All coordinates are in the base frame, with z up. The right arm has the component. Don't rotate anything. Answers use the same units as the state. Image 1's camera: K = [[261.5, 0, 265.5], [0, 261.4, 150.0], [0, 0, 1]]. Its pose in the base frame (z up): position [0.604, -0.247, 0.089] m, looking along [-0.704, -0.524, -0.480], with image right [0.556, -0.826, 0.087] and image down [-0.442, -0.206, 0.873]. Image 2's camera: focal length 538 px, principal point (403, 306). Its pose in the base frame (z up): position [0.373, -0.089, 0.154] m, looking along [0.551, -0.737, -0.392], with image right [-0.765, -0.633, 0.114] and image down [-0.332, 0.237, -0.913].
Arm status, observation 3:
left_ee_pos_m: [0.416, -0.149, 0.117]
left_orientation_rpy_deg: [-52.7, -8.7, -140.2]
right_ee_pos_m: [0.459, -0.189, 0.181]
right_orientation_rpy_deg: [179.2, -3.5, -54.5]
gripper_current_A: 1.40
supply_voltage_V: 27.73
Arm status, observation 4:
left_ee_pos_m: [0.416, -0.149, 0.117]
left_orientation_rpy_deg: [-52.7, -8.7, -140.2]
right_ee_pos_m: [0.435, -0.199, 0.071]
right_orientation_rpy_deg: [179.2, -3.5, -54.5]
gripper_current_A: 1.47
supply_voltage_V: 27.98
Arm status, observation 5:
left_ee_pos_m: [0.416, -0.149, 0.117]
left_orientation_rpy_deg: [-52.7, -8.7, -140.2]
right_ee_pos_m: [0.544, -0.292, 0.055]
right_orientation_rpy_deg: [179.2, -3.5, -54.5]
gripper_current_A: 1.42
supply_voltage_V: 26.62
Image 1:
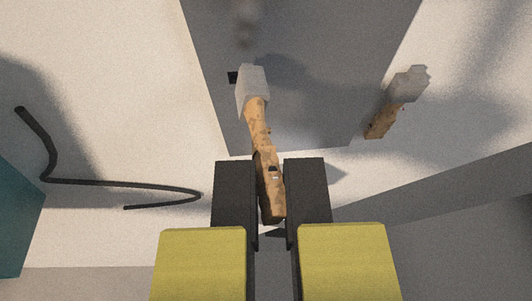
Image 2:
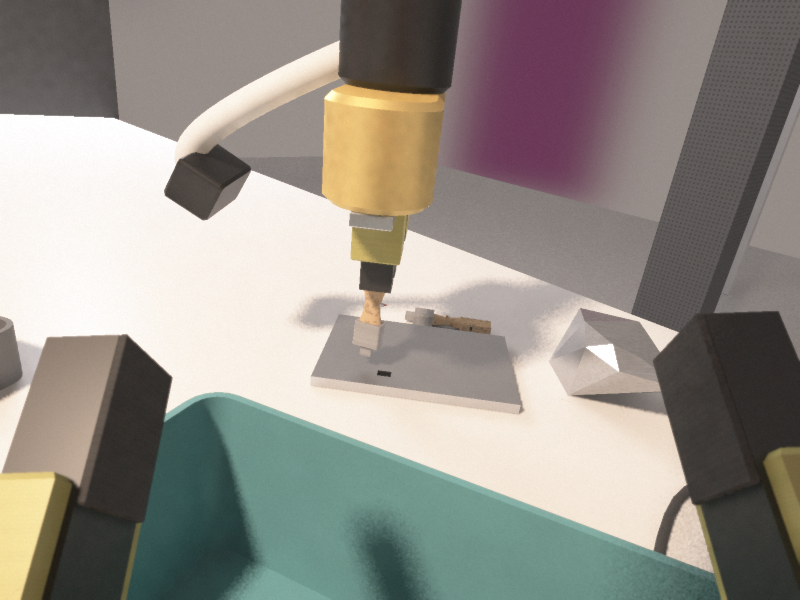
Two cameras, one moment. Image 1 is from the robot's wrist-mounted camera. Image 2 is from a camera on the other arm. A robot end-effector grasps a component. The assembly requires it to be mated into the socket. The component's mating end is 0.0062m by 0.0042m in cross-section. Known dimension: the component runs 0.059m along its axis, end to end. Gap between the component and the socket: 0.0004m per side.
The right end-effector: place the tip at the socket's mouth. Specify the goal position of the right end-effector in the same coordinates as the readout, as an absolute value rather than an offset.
[0.532, -0.294, 0.048]
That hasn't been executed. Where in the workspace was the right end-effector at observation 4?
[0.435, -0.199, 0.071]
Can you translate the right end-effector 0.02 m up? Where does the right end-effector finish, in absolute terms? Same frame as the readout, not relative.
[0.544, -0.292, 0.075]
